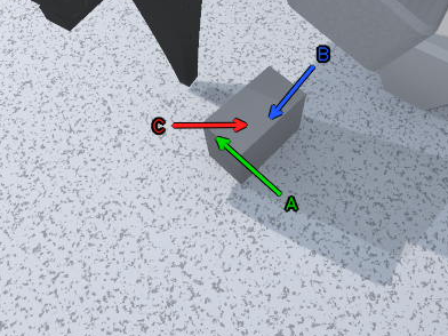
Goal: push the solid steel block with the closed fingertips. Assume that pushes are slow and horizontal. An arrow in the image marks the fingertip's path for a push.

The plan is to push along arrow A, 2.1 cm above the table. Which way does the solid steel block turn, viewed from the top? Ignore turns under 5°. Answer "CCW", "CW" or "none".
CW
